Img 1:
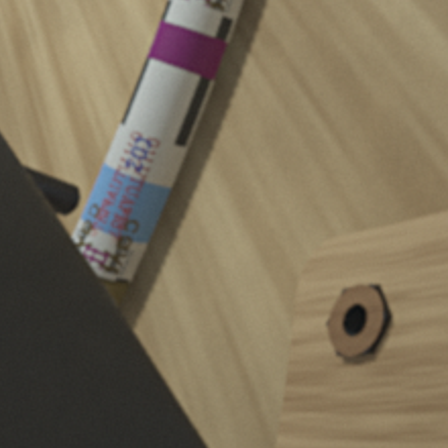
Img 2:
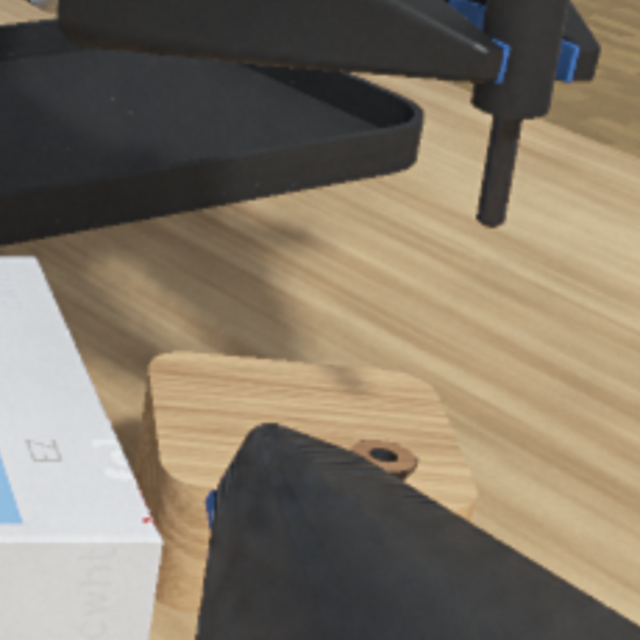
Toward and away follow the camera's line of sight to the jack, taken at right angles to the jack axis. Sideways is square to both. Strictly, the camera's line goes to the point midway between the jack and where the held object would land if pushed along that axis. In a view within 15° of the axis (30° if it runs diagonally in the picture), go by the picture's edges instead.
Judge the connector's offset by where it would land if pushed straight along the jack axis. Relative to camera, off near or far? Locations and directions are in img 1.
Far
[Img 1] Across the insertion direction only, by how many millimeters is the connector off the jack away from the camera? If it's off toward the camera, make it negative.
+8.0 mm
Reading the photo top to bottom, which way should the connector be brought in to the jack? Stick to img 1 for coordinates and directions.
Toward the bottom
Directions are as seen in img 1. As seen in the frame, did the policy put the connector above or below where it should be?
Above
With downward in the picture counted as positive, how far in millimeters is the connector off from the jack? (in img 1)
-7.4 mm
